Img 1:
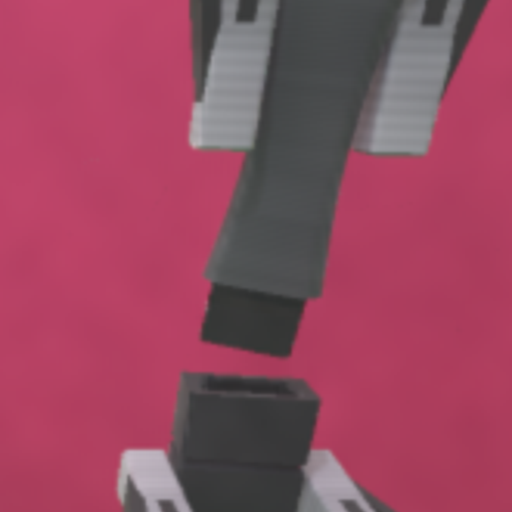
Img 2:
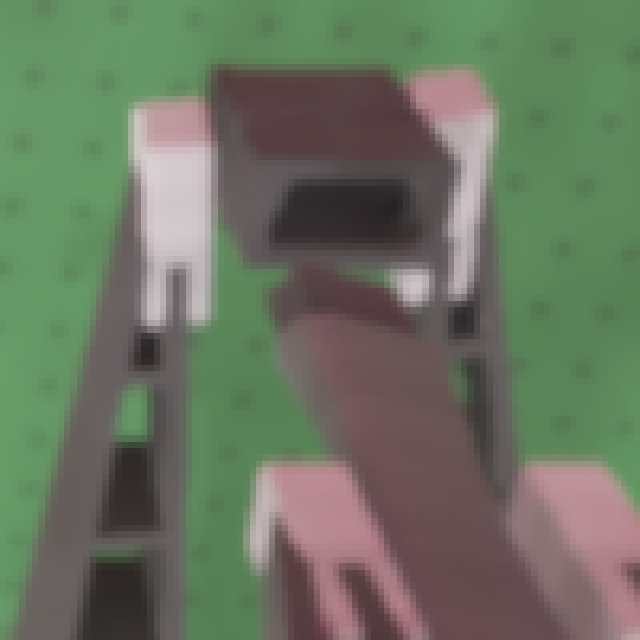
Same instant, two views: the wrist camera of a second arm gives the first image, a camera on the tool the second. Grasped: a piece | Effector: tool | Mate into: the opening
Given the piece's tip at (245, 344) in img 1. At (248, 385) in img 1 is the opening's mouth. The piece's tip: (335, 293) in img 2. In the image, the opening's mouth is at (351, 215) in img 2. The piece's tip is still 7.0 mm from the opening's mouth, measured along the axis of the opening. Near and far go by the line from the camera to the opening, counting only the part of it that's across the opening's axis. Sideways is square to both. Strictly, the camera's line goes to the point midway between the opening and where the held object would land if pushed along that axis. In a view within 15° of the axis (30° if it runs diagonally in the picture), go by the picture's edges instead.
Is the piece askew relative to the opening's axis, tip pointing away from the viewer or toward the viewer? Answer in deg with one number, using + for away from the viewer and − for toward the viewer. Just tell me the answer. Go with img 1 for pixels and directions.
8
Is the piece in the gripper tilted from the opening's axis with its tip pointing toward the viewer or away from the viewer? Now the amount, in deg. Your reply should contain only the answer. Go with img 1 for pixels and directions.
away, 8°
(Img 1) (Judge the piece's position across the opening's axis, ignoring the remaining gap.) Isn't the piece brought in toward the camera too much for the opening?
Yes
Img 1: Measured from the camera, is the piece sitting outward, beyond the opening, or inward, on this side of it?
Inward
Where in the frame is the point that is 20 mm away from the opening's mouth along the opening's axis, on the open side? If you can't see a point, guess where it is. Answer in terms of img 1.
(275, 242)
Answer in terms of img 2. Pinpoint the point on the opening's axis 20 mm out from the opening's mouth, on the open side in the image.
(416, 323)
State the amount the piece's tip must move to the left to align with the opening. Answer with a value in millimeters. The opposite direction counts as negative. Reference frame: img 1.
-1.4
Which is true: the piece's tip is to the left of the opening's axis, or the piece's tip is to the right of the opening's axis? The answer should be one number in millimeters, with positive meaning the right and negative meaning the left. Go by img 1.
-1.4
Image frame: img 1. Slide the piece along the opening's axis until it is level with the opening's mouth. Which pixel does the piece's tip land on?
(236, 393)
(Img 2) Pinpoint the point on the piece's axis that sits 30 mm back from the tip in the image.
(438, 536)
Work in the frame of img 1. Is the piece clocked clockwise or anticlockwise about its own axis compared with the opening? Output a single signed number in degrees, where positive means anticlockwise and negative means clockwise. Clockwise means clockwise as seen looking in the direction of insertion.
-17
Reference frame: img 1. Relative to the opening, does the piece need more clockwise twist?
No.
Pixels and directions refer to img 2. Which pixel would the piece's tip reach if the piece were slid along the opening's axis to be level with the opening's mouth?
(315, 257)
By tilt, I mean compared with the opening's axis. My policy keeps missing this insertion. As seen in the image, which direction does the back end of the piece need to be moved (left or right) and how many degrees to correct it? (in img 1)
Left, 4 degrees
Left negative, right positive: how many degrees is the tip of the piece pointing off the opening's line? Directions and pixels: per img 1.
-4°
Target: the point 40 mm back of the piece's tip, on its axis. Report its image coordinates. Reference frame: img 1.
(332, 16)
